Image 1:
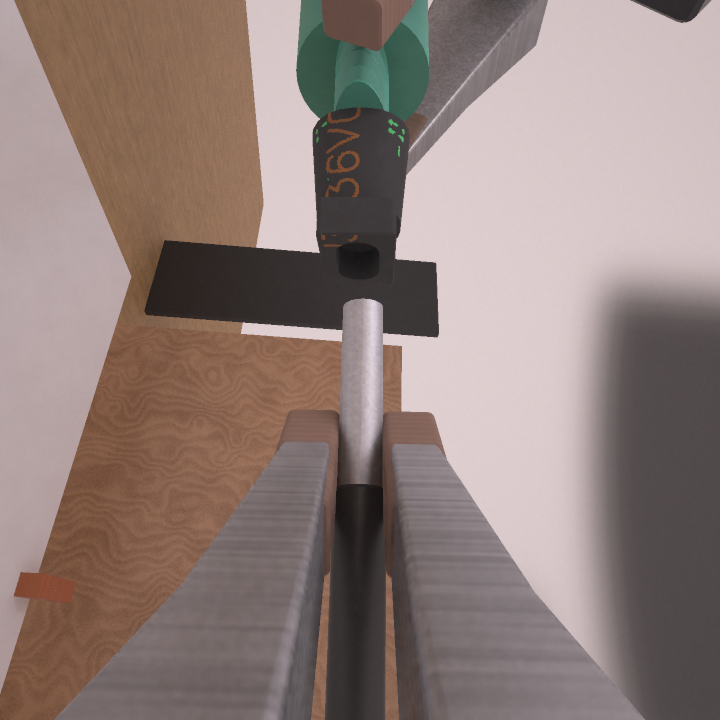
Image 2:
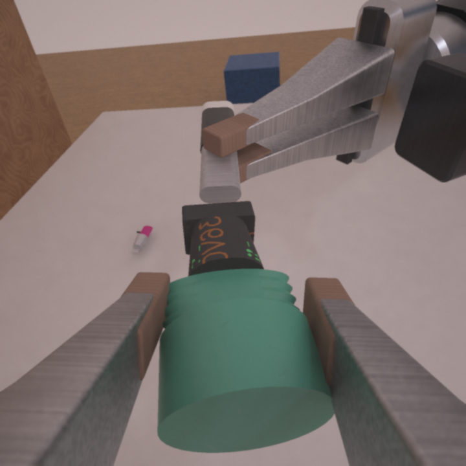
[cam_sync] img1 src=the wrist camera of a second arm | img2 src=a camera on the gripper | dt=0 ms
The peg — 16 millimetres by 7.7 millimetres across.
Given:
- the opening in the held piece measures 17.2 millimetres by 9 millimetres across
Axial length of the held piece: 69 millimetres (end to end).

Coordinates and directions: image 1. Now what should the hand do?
Swing the held piece's rear end 5° away from the camera, pivoting on its leading end. Move the held piece 1.2 mm right and 1.4 mm toward the camera. Then slide it straight on.

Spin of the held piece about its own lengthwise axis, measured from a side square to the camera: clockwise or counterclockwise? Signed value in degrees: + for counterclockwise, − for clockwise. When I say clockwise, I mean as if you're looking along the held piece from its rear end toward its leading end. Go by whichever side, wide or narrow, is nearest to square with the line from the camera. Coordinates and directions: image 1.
-3

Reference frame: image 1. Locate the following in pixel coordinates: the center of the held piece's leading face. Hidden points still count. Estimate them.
[358, 262]

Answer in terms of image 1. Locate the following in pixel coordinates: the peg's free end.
[362, 317]

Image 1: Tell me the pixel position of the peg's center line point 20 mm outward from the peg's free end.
[364, 233]

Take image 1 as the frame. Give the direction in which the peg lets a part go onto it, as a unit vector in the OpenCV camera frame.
[-0.02, 0.92, -0.39]

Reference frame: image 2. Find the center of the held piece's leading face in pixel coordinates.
[217, 220]

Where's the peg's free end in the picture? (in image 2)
[220, 194]

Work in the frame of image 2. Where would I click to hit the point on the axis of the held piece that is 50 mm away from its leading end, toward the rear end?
[236, 345]

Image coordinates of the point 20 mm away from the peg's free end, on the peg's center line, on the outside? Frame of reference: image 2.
[221, 229]

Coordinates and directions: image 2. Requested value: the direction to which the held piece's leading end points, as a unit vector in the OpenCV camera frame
[-0.12, -0.64, 0.76]

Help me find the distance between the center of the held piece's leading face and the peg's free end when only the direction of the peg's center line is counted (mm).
13.6 mm

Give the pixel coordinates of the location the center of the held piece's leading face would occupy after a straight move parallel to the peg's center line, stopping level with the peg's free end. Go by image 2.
[216, 197]

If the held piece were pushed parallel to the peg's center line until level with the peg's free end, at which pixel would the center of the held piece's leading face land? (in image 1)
[356, 320]

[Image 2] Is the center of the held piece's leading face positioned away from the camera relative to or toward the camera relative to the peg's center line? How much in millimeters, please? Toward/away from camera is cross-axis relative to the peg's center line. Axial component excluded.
away, 1.3 mm

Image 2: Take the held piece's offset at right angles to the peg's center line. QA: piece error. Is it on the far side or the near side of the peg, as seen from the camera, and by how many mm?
Far side, 1.3 mm
